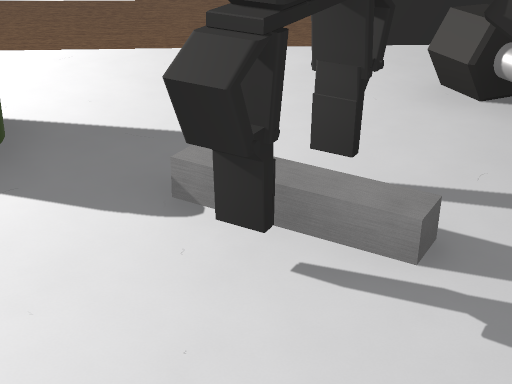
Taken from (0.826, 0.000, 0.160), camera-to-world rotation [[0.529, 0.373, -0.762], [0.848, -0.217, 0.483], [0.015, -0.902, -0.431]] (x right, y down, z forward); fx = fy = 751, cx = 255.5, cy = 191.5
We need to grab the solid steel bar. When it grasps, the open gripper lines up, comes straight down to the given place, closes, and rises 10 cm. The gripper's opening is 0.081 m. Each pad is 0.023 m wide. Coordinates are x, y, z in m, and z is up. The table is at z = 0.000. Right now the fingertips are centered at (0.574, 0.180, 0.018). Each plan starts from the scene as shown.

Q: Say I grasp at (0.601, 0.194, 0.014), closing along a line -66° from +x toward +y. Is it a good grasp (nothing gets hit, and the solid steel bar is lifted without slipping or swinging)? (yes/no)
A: yes

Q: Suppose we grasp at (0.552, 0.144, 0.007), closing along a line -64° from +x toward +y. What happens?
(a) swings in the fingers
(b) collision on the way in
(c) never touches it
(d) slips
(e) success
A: e

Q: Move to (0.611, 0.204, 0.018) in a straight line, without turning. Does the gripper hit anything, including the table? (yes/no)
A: no

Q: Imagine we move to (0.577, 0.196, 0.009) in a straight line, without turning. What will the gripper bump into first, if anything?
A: Nothing

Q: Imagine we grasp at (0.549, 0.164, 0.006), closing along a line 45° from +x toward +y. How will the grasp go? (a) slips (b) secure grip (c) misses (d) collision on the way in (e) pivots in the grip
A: d

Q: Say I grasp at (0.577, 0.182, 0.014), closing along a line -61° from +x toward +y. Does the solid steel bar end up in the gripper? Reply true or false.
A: true

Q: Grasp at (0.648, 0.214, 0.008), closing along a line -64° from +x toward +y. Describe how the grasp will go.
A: The fingers miss it, and close on air.

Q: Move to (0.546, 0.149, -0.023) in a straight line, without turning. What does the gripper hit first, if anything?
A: The table

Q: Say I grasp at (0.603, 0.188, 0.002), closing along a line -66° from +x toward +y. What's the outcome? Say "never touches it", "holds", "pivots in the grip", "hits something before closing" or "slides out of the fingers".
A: holds
